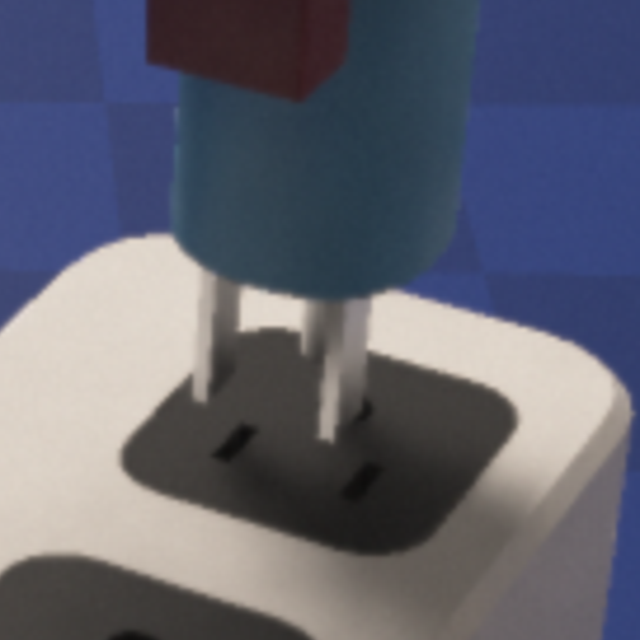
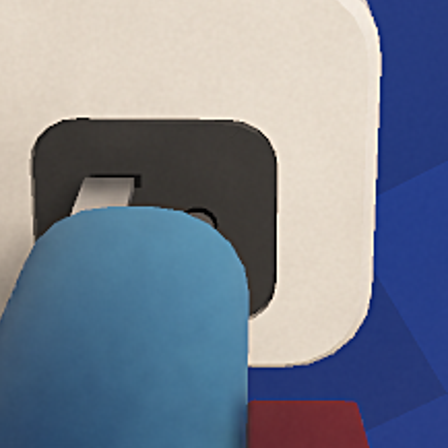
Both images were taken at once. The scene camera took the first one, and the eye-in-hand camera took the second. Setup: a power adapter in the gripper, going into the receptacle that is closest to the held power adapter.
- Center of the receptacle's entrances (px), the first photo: [320, 436]
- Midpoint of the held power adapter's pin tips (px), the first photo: [299, 382]
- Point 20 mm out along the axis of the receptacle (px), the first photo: [336, 255]
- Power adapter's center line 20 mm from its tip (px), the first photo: [314, 198]
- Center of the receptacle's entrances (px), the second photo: [154, 224]
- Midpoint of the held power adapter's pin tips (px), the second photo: [151, 226]
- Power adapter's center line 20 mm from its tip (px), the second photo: [131, 319]
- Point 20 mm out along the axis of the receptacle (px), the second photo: [136, 311]
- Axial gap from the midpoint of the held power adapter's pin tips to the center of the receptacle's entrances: 5.2 mm
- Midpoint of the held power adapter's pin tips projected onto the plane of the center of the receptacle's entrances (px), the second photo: [155, 207]
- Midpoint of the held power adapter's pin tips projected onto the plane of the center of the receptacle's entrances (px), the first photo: [295, 428]

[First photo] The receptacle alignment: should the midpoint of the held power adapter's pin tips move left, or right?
Right

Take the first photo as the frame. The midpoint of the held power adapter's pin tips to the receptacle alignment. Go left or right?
Right

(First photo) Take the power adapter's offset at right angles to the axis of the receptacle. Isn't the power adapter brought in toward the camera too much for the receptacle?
No

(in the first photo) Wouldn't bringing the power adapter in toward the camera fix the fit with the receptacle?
Yes

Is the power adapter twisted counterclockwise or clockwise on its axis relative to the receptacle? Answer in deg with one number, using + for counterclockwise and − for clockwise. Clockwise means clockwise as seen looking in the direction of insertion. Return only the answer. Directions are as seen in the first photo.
0

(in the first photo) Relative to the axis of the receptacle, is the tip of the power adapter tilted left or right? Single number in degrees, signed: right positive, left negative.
0

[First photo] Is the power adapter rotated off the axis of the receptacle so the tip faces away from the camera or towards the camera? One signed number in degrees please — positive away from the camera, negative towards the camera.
0

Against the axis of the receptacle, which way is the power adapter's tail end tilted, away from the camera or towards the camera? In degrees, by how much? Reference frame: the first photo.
0°
